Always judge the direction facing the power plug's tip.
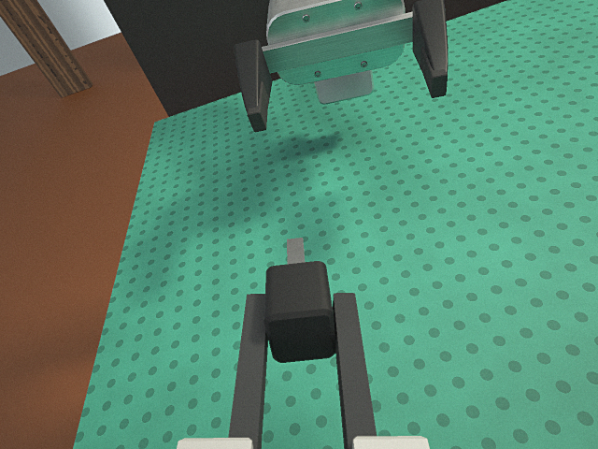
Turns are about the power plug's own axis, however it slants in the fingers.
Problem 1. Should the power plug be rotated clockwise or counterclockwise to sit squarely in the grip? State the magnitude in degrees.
Counterclockwise, 6°
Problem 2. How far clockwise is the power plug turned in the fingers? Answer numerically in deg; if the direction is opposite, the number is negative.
6
